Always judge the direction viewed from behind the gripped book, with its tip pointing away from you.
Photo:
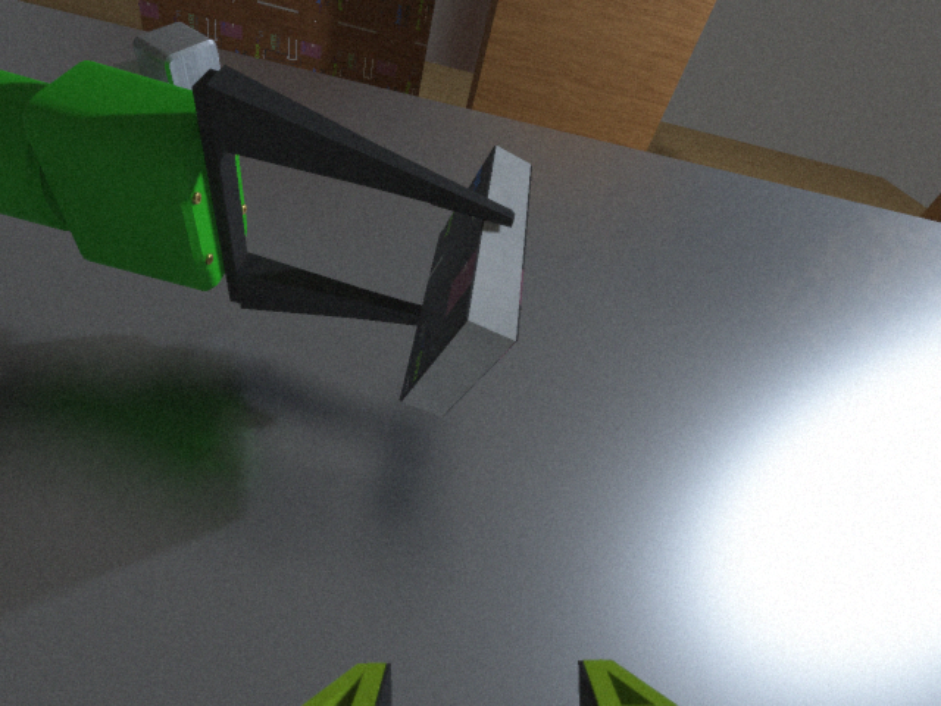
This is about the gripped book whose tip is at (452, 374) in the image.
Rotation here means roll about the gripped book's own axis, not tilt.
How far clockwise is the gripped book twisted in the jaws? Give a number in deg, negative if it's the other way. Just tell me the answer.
-14.3
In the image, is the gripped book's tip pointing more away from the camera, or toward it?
toward
